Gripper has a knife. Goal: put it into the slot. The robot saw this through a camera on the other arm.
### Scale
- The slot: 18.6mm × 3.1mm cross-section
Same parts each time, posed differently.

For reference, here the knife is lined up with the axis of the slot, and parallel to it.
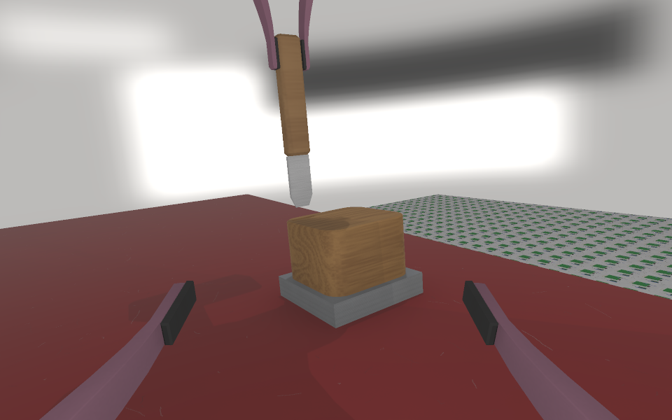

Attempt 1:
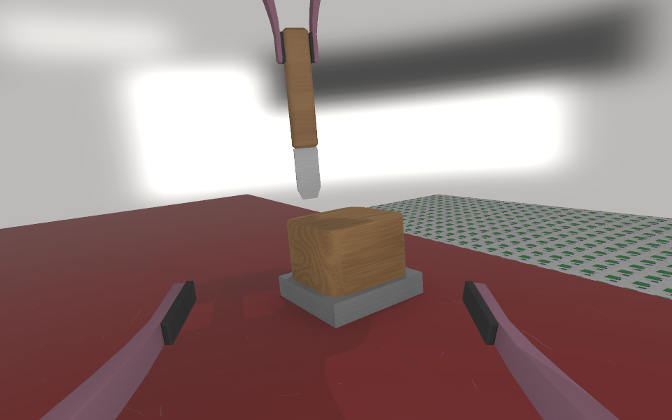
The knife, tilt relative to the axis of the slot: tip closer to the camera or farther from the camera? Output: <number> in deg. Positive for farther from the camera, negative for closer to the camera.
0
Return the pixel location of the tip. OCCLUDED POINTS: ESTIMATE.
(310, 198)

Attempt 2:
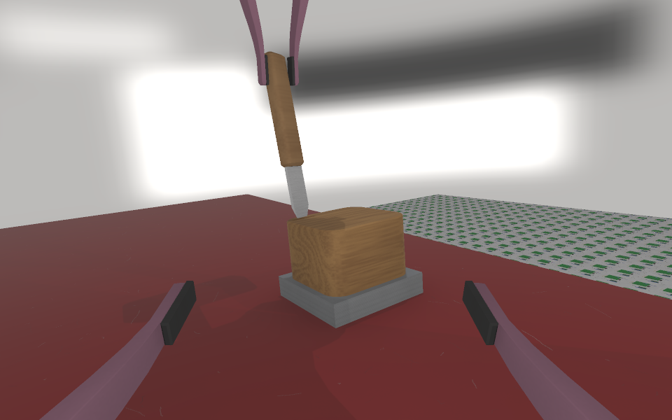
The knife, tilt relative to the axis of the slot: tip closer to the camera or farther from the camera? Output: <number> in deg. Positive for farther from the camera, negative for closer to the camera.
-8
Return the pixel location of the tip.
(302, 217)

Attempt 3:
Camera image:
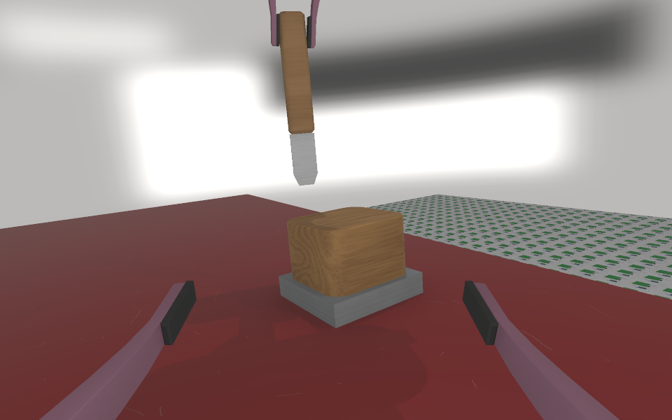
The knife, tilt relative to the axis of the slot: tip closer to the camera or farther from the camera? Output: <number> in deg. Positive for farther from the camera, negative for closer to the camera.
0
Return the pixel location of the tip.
(306, 184)

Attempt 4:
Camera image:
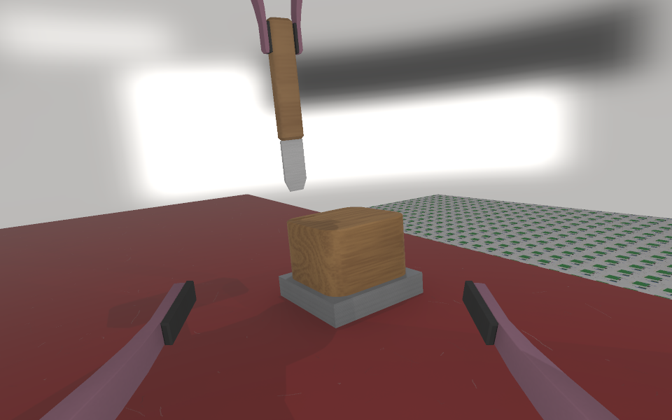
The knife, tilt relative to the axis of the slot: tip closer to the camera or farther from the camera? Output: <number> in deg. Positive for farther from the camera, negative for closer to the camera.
+2
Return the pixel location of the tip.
(296, 190)

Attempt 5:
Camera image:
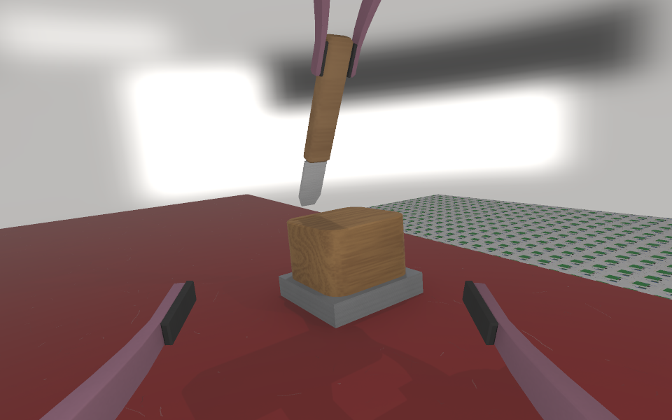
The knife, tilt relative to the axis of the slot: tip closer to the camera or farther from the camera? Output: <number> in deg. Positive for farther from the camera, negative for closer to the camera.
+24
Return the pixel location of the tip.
(307, 205)

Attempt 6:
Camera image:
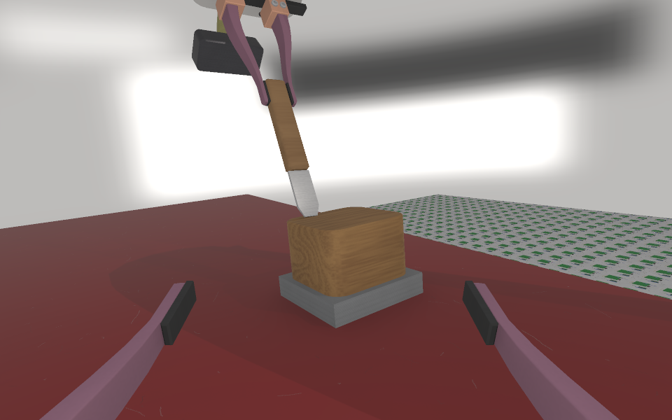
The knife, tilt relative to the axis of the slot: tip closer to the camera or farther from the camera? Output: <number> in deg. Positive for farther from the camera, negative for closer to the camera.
-26
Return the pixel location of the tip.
(311, 216)

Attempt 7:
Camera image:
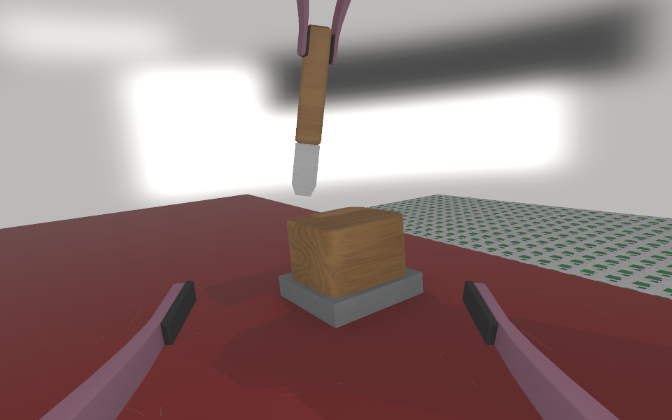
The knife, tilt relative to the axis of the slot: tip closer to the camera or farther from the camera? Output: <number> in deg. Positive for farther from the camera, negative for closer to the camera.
-4
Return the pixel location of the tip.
(302, 195)
